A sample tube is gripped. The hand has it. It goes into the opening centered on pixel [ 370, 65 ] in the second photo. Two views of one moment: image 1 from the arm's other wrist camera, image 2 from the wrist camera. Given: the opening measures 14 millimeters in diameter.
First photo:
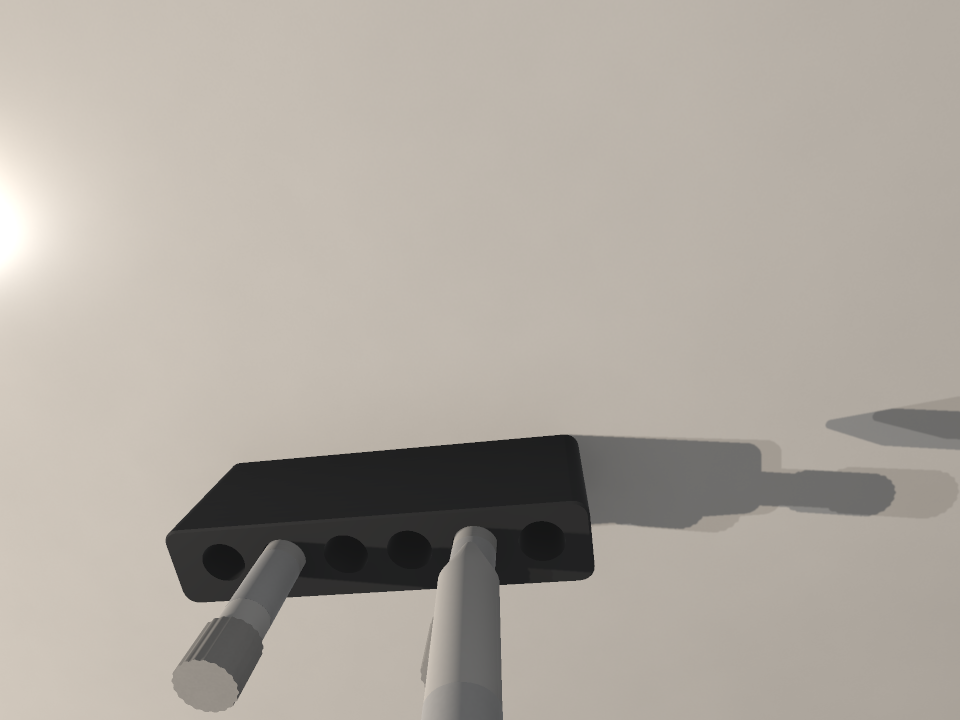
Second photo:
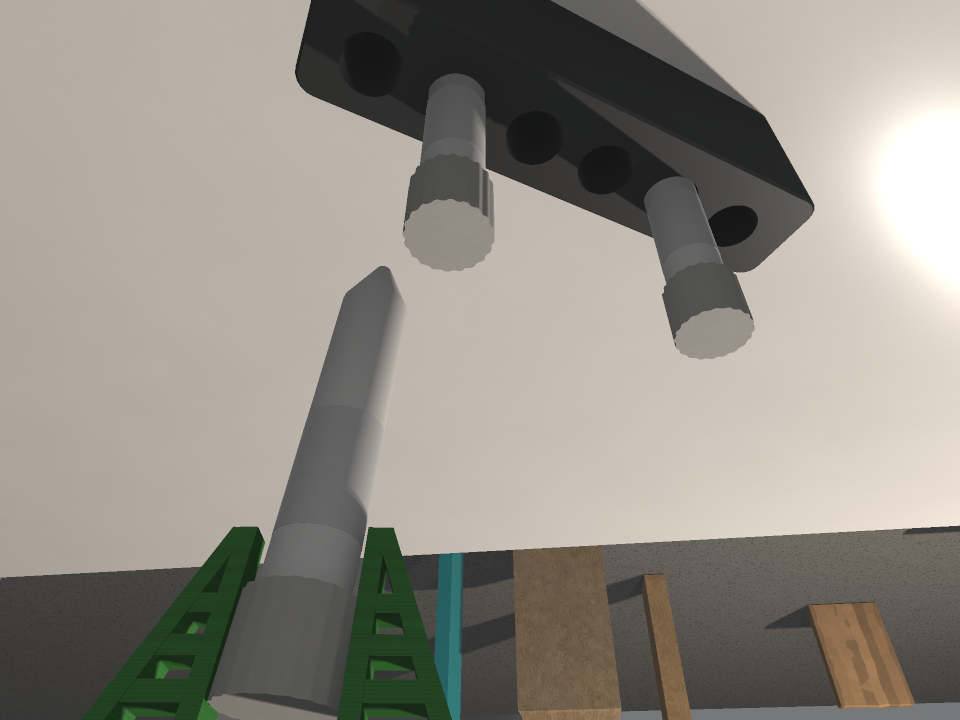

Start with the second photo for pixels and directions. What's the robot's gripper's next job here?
Swing the sample tube's tail end 3.4 deg to the right and 2.0 deg away from the viewer, pivoting on its tip. Move the sample tube 11 mm to the left and 27 mm toward the viewer. Then push it straight in.
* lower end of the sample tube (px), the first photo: (470, 547)
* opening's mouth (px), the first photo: (542, 541)
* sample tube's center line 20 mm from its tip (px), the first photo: (467, 611)
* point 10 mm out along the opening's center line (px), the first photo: (542, 563)
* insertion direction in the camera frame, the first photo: [0.08, -0.32, 0.94]
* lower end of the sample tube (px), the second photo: (383, 271)
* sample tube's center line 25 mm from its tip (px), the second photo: (363, 355)
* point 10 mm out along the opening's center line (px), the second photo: (365, 88)
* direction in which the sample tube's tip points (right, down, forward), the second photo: [0.04, -0.74, 0.68]
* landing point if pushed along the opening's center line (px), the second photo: (398, 179)
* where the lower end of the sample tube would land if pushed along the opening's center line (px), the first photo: (481, 472)
